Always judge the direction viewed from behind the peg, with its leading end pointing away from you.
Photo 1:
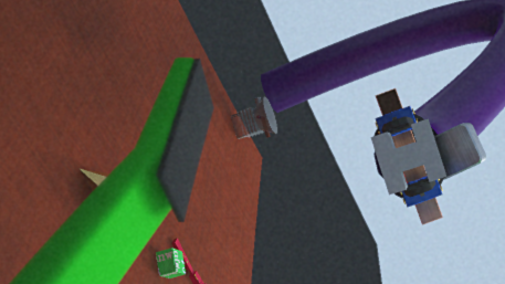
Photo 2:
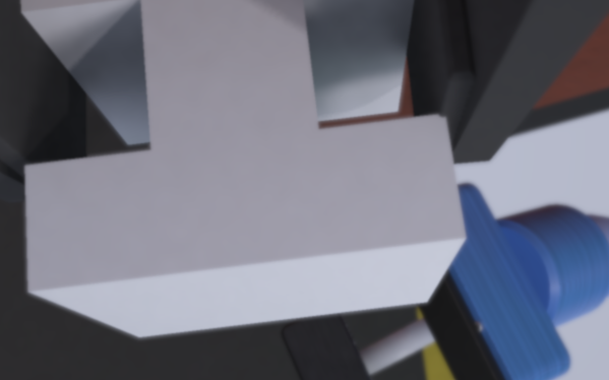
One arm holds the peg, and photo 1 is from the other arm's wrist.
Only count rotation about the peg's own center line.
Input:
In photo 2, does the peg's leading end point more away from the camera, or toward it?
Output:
away

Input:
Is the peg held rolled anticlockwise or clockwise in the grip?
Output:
anticlockwise
